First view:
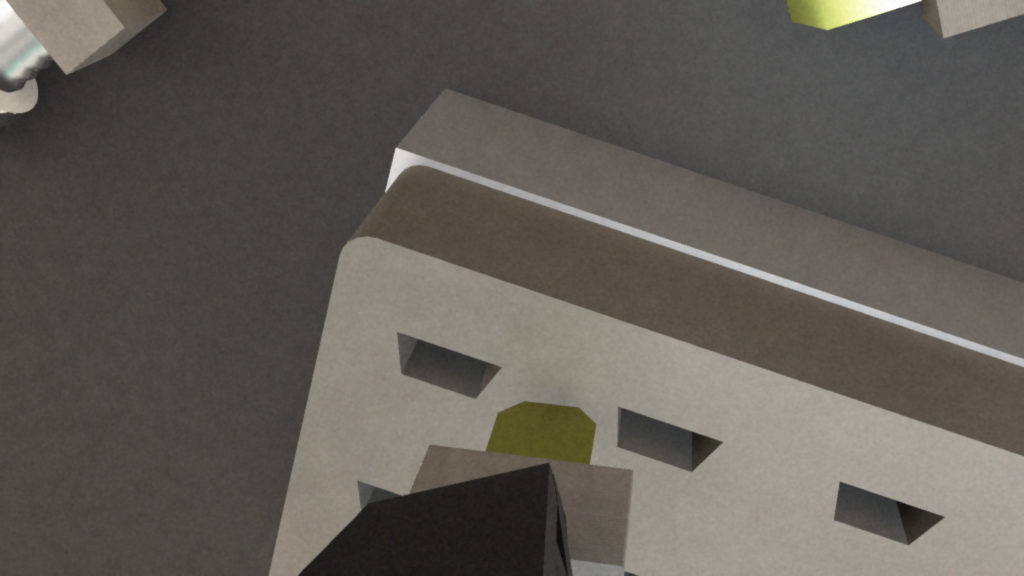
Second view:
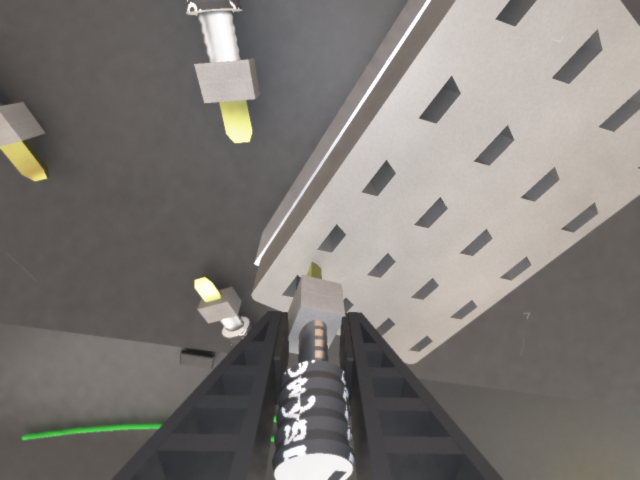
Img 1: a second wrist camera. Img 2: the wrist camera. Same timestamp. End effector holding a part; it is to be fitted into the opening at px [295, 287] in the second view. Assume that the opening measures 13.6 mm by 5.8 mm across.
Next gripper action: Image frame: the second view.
Roll the part 15° clockwise, as seen from its rear end. Move the part 6.9 mm left and 12.5 mm farther from the camera. Then guide it straight in.

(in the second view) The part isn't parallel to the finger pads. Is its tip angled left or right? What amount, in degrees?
Left, 2°

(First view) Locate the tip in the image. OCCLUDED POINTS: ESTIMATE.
[551, 412]

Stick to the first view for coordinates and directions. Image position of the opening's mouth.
[443, 368]

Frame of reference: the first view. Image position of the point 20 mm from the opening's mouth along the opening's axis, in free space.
[401, 467]

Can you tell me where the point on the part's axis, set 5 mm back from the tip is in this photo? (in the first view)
[545, 436]

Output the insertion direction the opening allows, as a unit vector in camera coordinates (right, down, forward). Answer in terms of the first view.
[0.16, -0.46, 0.88]

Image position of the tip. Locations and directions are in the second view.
[312, 268]

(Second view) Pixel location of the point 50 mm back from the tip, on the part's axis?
[312, 391]

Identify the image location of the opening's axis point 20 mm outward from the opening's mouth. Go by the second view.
[292, 324]

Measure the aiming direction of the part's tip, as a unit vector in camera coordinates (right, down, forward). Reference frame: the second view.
[-0.02, -0.55, 0.83]

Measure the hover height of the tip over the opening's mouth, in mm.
2.0 mm

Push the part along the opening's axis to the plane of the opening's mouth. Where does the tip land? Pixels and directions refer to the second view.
[312, 265]

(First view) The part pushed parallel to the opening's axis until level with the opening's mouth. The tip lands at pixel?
[553, 403]

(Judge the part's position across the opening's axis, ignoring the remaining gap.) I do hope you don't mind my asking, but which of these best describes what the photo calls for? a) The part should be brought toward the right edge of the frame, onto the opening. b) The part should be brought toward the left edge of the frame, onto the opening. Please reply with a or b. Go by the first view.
b

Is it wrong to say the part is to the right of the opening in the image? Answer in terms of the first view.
No
